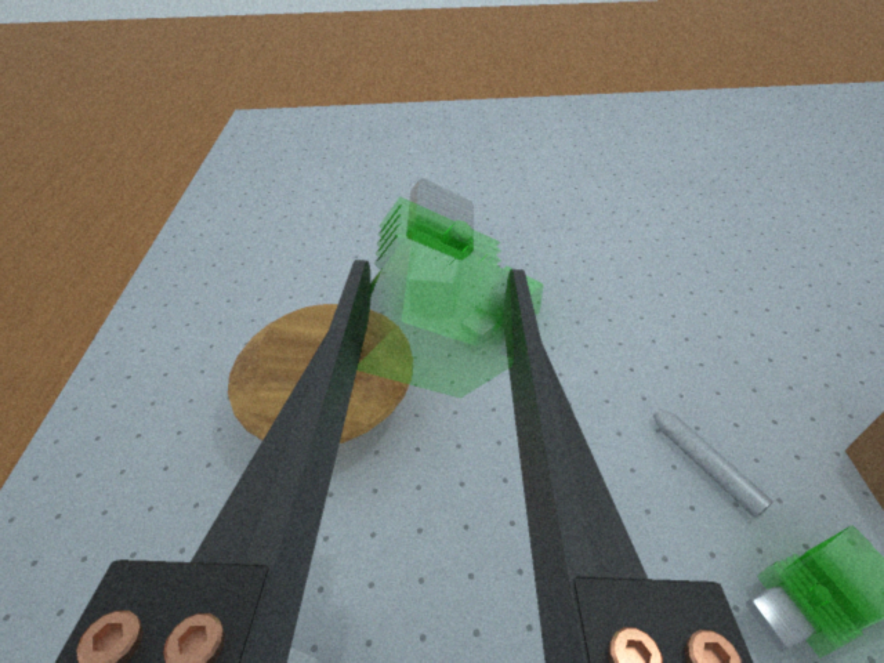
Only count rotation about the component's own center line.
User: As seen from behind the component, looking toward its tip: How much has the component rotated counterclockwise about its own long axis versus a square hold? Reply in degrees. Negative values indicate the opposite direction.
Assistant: -28
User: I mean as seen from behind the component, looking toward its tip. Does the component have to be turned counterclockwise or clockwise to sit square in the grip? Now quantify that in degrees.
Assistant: 28° counterclockwise
